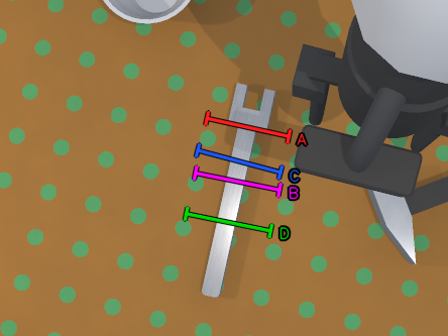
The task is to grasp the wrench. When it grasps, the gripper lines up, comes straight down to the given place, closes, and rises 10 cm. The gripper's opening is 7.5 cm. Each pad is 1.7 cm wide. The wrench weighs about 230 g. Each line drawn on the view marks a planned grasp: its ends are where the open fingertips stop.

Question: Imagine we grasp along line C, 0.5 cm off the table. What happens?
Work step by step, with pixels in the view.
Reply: Open fingertips: (197, 150) and (280, 172)
Way in: clear.
The fingers overlap it by 0.5 cm from their tips.
They meet a corner or a slope.
That's too steep for friction to hold.
Answer: It slips out of the fingers as they lift.
